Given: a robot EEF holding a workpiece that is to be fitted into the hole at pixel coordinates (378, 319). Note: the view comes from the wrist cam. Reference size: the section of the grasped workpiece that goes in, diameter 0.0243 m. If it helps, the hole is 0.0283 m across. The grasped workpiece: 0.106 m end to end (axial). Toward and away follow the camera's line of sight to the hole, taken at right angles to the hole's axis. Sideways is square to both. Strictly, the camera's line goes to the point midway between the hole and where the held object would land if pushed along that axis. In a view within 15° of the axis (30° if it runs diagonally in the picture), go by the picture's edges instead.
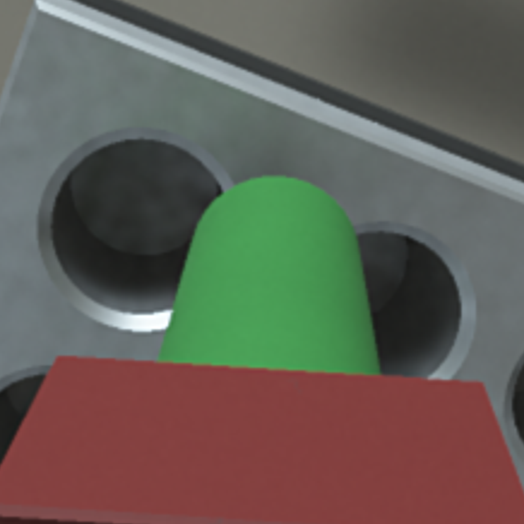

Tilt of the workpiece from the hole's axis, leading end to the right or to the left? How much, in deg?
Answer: Right, 8°

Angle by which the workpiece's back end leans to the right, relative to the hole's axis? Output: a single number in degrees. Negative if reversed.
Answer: -8

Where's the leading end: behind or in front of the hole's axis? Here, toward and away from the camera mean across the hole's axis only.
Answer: In front

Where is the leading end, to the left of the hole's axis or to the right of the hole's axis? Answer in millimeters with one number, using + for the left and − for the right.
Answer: 9

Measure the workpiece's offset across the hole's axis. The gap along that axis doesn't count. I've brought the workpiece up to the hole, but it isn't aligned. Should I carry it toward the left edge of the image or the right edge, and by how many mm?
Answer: The right edge, 9 mm
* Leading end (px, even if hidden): [275, 254]
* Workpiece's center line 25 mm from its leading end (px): [271, 312]
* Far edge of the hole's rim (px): [417, 390]
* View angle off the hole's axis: 19°
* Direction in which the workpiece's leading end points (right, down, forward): [0.04, -0.33, 0.94]
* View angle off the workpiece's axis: 17°
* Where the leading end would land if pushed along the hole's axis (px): [266, 234]
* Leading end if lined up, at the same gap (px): [395, 346]
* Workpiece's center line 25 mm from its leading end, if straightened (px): [294, 298]
